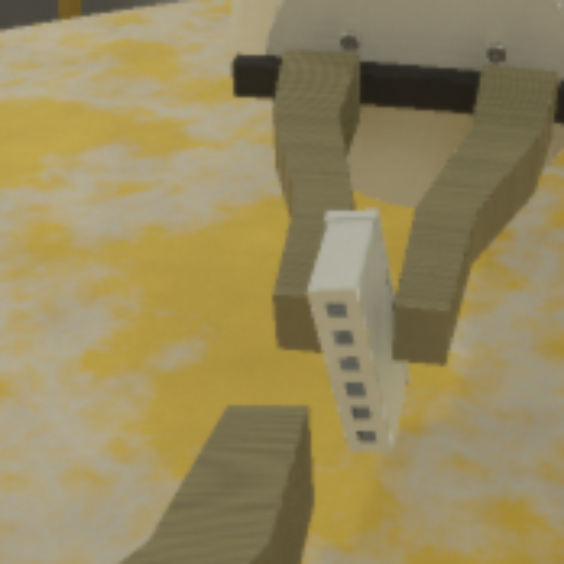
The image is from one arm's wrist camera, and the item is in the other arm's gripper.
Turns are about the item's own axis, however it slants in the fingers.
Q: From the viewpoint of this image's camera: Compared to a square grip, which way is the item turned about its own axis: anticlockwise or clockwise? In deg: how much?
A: 9 deg anticlockwise

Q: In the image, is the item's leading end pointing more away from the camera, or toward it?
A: toward
